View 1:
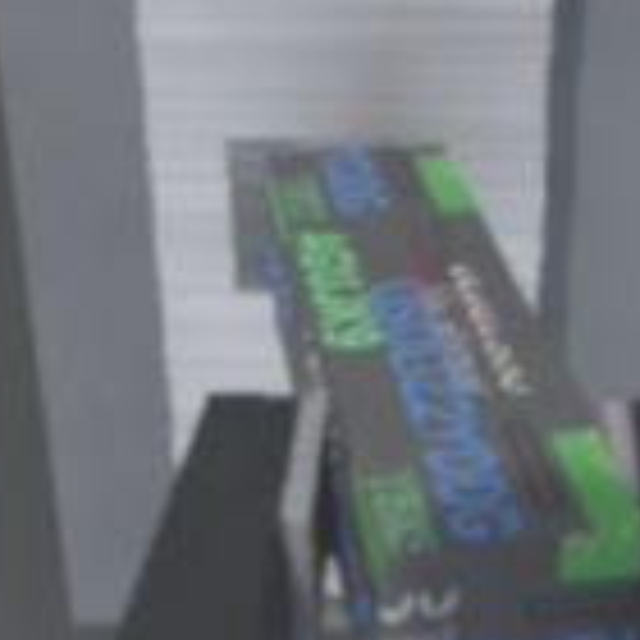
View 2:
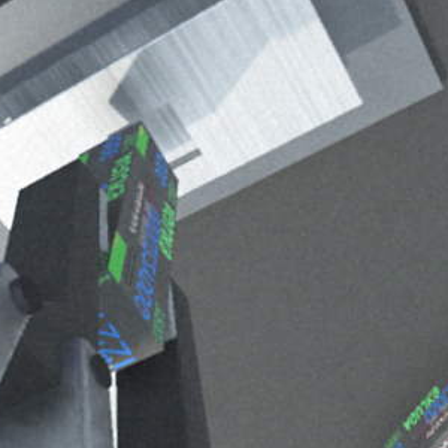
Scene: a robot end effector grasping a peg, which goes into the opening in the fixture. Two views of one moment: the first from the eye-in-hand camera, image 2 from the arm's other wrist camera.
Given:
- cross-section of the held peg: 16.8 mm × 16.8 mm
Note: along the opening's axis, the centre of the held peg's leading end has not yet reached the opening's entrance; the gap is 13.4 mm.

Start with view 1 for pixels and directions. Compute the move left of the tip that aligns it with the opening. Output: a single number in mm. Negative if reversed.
5
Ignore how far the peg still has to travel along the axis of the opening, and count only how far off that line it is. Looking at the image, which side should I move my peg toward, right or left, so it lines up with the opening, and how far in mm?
Left, 5 mm
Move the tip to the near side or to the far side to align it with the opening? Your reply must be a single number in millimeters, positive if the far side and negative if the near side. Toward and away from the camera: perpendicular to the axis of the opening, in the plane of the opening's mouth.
5
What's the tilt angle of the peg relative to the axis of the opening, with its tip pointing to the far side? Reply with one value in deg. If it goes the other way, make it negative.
3
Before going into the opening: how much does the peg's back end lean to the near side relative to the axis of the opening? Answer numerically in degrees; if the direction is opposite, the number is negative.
3
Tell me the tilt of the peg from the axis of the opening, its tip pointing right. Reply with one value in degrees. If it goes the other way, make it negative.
-12
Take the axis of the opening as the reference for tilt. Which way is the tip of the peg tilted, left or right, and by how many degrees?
Left, 12 degrees
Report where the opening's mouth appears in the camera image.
(312, 219)
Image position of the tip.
(357, 233)
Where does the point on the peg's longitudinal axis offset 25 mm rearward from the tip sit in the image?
(401, 352)
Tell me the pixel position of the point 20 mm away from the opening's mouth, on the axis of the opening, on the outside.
(295, 305)
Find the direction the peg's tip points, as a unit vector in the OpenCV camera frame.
[-0.19, -0.54, 0.82]
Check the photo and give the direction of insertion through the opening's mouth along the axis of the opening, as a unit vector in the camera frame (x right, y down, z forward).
[0.02, -0.55, 0.83]
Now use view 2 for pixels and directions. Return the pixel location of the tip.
(128, 167)
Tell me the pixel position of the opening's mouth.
(155, 145)
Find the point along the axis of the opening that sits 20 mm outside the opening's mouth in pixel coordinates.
(159, 191)
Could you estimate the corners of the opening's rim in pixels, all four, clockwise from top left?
(106, 135), (168, 102), (203, 154), (142, 185)
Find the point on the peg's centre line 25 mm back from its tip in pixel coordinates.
(117, 214)
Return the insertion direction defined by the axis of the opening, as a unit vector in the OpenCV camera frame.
[-0.02, -0.57, 0.82]
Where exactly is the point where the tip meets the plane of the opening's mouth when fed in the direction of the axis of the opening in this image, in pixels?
(127, 137)
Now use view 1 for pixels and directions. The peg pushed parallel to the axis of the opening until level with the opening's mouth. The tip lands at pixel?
(365, 179)
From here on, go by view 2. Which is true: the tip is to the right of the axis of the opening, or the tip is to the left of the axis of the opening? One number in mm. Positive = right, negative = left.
-7
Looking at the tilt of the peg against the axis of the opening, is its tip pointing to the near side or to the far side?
Far side
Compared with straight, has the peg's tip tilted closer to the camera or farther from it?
Farther from the camera.
